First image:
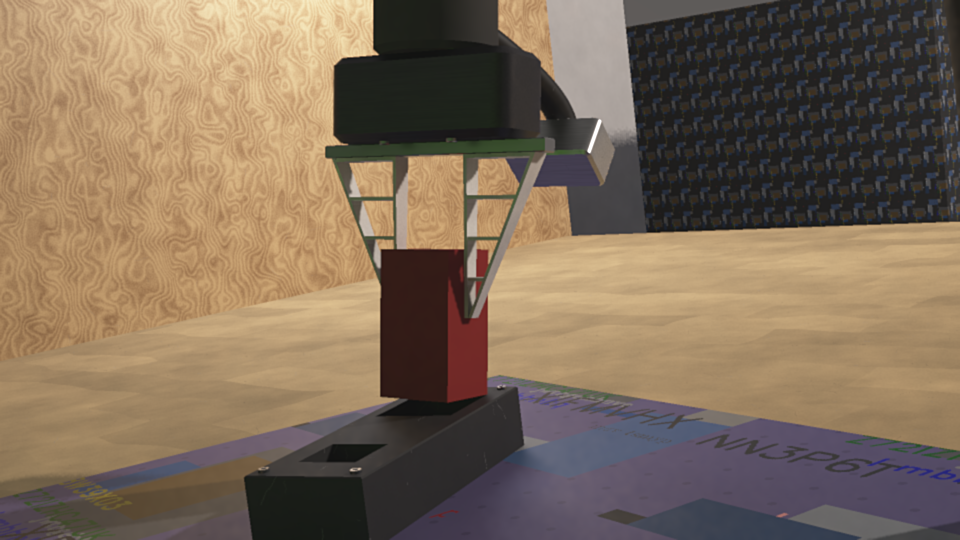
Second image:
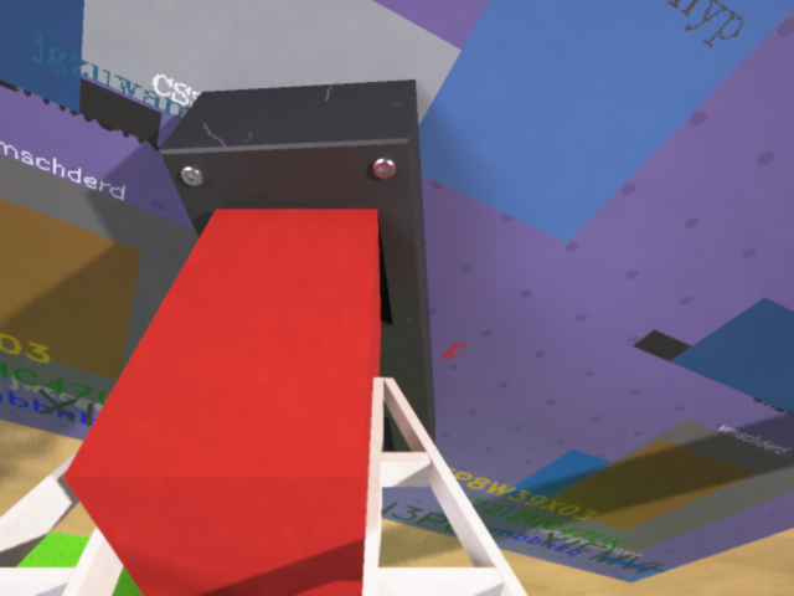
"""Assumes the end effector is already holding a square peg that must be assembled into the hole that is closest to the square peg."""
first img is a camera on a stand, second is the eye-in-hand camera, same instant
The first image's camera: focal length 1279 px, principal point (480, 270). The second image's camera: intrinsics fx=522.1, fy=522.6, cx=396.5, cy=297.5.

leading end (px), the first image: (434, 395)
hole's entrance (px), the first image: (431, 405)
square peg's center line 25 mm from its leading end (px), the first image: (434, 338)
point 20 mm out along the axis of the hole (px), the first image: (426, 360)
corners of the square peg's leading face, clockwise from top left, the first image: (379, 397), (422, 389), (487, 394), (447, 402)
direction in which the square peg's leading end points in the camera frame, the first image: [-0.01, 1.00, 0.02]
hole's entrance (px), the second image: (312, 276)
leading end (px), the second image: (305, 275)
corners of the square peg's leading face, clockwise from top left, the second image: (216, 208), (377, 208), (380, 330), (244, 330)
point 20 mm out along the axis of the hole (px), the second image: (296, 340)
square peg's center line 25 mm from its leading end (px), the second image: (287, 349)
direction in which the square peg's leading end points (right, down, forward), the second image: [0.00, -0.61, 0.79]
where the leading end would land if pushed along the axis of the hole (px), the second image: (308, 264)
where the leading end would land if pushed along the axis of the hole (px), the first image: (435, 403)

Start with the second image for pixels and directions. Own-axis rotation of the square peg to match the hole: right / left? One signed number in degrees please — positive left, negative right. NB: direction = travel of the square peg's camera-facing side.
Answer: 5

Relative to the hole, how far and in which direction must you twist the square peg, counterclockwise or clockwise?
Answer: Twist it 5° counterclockwise.

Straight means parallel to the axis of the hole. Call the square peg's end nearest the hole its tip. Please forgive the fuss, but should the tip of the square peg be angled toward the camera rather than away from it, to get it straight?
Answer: Yes

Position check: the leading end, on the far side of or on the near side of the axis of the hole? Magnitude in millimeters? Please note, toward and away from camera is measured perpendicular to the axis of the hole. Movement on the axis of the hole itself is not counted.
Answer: near side, 4 mm

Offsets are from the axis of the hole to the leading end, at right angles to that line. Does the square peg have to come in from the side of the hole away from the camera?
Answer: No

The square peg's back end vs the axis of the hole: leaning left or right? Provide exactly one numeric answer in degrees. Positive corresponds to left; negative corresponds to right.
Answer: -1

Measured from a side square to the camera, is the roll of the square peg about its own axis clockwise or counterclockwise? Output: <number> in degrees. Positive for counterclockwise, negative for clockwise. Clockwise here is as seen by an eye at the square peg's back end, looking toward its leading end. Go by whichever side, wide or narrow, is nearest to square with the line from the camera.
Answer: 17

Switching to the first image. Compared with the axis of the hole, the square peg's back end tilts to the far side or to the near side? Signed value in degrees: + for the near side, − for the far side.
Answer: -5

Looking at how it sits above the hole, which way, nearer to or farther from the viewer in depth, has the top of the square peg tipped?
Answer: Away from the viewer
